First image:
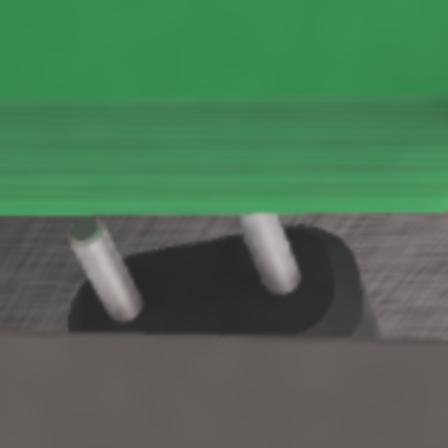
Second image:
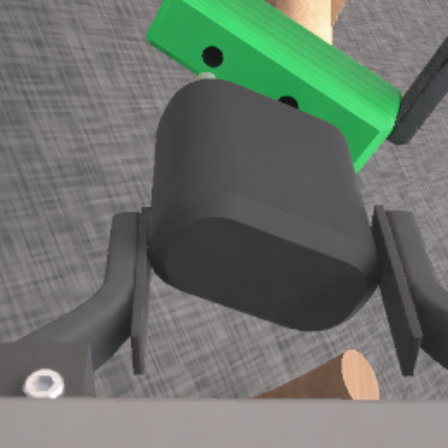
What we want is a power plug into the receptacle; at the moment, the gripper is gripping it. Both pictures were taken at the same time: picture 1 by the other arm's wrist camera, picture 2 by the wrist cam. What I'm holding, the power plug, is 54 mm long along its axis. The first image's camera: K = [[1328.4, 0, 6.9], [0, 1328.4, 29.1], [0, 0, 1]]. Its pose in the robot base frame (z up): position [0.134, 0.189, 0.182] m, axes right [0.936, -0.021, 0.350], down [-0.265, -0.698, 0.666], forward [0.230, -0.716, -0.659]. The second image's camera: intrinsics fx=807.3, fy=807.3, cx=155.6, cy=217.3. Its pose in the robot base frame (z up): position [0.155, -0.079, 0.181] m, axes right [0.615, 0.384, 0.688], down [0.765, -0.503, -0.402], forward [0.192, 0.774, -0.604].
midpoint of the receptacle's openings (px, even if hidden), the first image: (151, 160)
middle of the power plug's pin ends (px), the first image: (164, 213)
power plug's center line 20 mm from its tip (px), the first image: (213, 317)
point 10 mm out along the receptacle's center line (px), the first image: (148, 218)
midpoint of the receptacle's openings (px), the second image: (249, 81)
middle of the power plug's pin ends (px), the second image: (248, 98)
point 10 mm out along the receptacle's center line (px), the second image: (236, 99)
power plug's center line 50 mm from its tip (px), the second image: (264, 258)
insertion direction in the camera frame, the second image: [0.36, -0.49, 0.80]
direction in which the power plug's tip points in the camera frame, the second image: [0.04, -0.61, 0.79]
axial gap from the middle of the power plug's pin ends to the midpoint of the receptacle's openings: 8.2 mm
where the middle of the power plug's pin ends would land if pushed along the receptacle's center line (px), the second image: (258, 83)
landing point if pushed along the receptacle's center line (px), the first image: (168, 165)
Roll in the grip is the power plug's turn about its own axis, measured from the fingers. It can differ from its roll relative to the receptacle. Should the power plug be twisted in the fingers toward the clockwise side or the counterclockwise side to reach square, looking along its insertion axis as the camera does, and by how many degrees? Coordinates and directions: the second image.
the counterclockwise side, 26 degrees
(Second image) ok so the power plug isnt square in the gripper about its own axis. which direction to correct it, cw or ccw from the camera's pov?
ccw
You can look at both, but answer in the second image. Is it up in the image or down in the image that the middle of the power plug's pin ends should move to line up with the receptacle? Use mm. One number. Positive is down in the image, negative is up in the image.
-0.2
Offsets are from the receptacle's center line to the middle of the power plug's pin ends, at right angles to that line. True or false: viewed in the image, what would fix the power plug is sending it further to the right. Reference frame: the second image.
False
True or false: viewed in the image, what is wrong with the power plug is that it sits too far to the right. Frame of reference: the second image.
True
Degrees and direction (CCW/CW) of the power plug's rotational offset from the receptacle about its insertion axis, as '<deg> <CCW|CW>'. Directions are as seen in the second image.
2 CCW
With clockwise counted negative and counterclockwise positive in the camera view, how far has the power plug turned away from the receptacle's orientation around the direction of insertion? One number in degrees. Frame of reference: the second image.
+2°
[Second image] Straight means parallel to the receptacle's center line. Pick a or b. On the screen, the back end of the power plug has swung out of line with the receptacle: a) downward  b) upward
a
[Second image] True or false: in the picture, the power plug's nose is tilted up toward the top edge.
True
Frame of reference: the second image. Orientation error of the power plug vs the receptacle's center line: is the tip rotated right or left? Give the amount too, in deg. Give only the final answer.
left, 19°
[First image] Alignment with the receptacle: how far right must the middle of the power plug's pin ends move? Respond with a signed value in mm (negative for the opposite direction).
-1.8
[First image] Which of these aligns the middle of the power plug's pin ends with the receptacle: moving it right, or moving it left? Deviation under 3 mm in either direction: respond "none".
none
